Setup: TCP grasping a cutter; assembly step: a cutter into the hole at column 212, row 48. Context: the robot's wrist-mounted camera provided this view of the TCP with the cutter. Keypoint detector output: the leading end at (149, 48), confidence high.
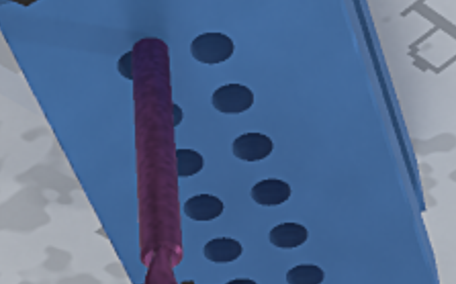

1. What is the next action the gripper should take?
Swing the cutter's back end 3° away from the viewer, pivoting on its leading end. Shift the cutter 6.0 mm to the right. Then slide it straight in.
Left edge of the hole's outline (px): (190, 48)
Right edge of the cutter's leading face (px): (168, 47)
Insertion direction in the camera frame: [-0.06, -0.60, 0.80]
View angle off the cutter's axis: 42°

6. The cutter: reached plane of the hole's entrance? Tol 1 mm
Yes
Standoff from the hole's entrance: 0.2 mm
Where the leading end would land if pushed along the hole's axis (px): (149, 47)
